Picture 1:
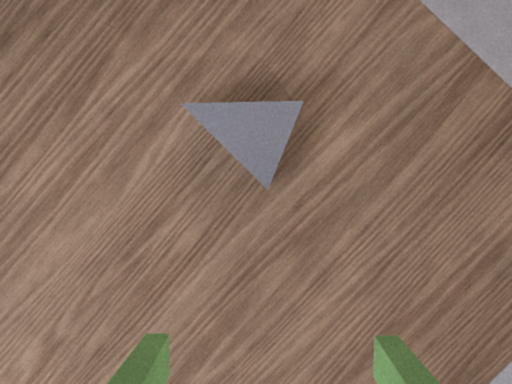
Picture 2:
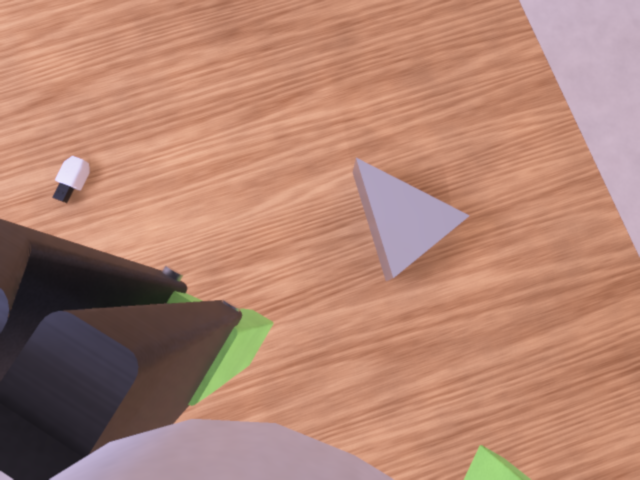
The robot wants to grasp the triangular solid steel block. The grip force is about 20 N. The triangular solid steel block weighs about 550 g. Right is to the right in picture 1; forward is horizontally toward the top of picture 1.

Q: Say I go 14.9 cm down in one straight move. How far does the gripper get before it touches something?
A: About 13.2 cm
